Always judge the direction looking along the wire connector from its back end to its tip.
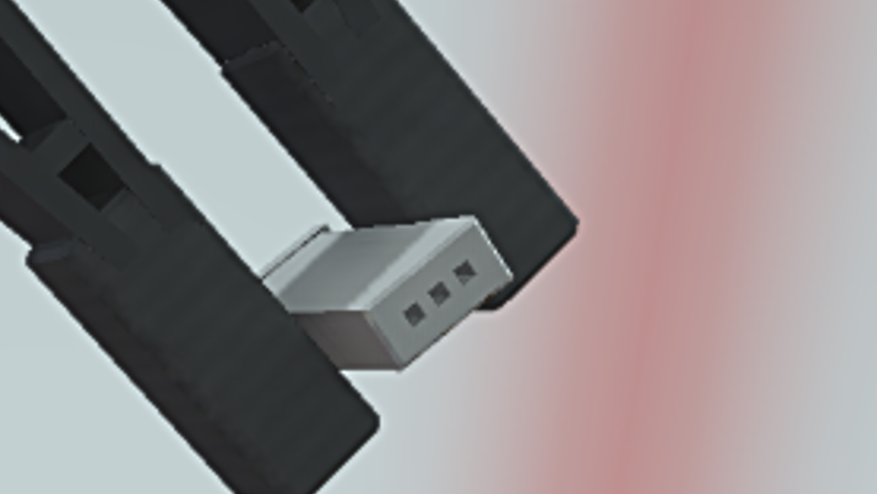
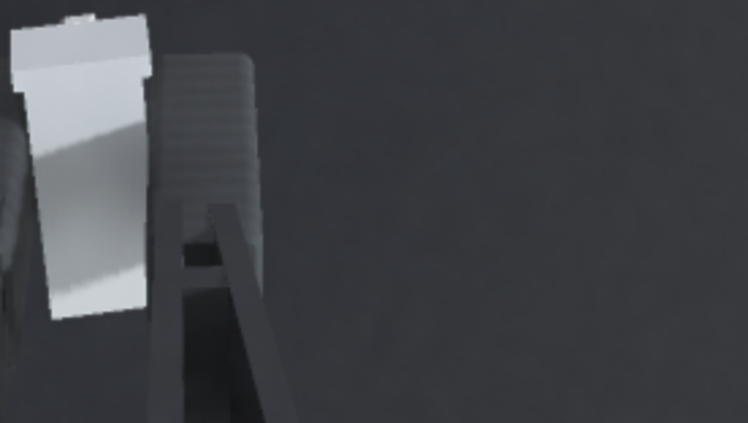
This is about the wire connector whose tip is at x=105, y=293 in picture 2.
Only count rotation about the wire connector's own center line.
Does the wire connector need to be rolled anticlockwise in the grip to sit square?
No
